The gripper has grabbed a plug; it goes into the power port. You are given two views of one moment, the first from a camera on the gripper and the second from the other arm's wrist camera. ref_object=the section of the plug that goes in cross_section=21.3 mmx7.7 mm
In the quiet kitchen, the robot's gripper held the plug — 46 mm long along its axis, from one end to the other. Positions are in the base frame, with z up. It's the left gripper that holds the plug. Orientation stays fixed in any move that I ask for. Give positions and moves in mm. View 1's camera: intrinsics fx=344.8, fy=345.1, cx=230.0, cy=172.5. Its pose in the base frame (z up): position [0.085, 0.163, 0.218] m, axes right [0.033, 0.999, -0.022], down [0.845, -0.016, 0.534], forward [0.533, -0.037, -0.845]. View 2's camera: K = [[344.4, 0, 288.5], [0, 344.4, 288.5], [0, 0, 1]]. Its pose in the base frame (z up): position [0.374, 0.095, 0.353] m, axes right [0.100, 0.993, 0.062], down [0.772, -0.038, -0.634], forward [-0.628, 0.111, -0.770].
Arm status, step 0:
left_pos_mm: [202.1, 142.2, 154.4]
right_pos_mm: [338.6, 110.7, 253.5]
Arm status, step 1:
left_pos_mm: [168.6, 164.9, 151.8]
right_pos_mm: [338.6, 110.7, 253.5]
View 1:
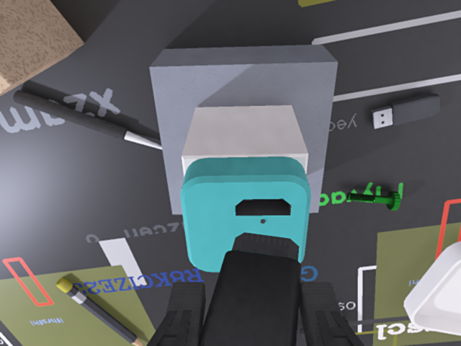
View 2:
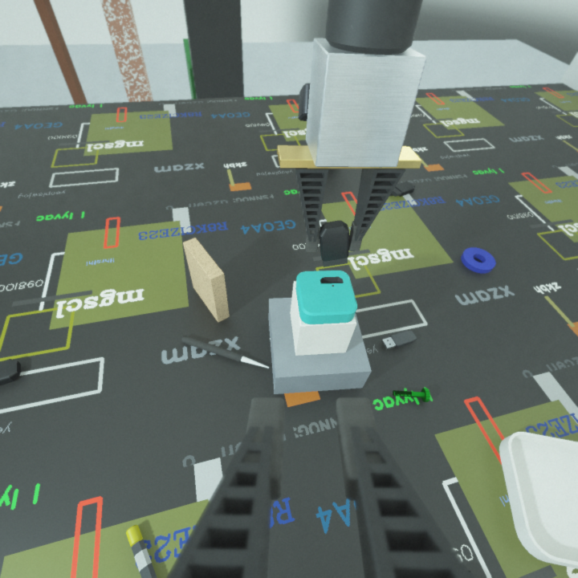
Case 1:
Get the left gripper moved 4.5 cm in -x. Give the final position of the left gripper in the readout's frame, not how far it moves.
[123.6, 164.9, 151.8]

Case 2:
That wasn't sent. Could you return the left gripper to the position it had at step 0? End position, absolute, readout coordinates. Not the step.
[202.1, 142.2, 154.4]
